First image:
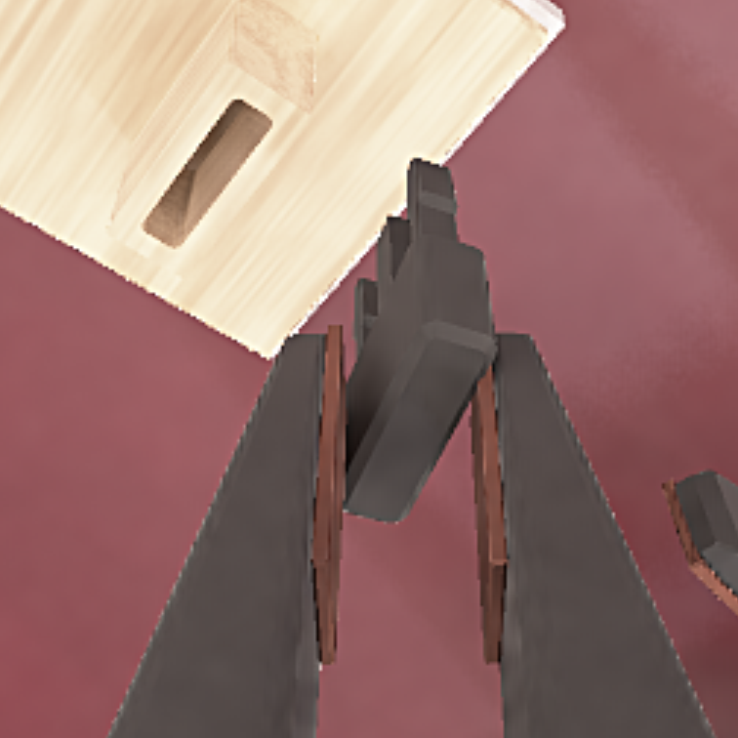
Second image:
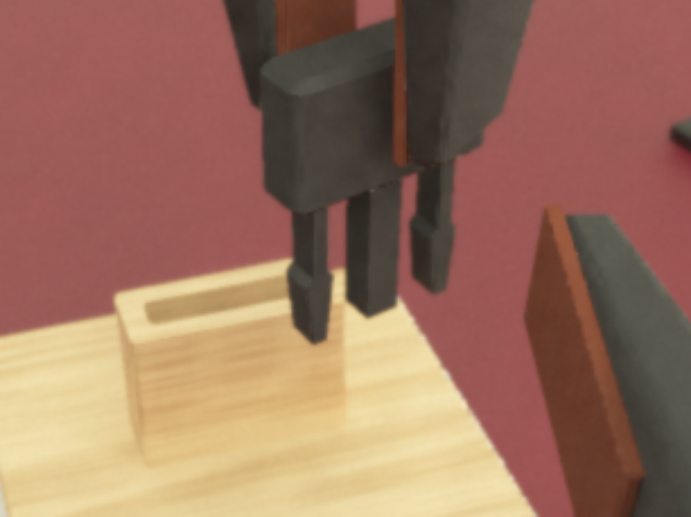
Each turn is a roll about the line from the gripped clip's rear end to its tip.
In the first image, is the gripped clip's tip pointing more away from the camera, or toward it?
Away
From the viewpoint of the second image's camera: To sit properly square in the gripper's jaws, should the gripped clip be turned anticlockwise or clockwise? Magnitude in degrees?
22 degrees anticlockwise
